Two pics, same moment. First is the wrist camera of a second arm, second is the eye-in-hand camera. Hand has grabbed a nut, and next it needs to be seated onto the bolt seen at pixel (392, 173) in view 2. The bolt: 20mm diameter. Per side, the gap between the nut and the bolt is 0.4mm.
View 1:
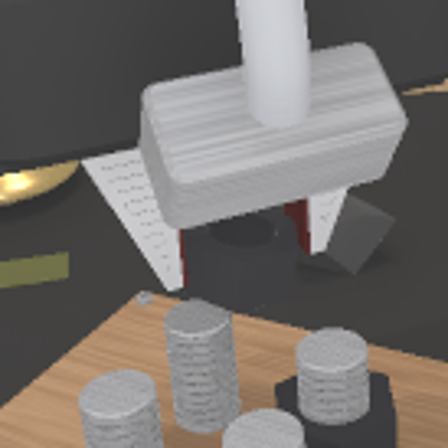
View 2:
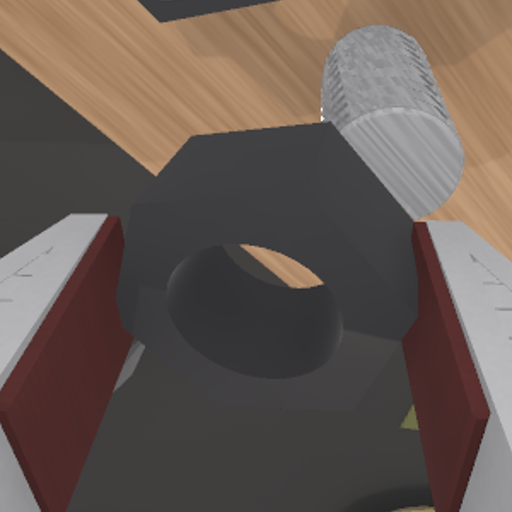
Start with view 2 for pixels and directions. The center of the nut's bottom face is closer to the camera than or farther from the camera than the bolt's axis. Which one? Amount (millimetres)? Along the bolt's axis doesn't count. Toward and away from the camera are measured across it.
farther, 7.0 mm

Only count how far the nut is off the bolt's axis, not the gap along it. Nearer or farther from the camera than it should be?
farther

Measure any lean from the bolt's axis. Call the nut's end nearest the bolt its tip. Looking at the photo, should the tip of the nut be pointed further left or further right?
It should be pointed further left.

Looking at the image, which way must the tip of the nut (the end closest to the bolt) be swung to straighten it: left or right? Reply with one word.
left

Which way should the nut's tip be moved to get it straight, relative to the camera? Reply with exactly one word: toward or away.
toward

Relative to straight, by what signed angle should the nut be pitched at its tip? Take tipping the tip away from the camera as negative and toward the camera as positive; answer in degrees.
+4.6°

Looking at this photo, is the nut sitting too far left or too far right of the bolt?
It's sitting too far left.

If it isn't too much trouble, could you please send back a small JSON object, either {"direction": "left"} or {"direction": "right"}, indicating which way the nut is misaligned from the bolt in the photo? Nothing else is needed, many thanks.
{"direction": "left"}
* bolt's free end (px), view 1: [197, 315]
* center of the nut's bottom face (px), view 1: [236, 279]
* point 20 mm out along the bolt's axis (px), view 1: [190, 253]
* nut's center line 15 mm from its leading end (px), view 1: [241, 235]
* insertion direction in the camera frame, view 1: [0.04, 0.93, 0.36]
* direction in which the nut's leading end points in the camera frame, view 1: [-0.13, 0.93, 0.36]
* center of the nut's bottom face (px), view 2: [285, 232]
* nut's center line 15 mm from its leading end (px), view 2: [257, 305]
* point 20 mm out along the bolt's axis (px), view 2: [412, 277]
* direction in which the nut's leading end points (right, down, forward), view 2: [0.18, -0.53, 0.83]
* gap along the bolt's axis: 3.4 mm
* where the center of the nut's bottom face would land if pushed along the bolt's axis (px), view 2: [286, 217]
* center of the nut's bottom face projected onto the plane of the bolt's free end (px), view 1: [237, 289]
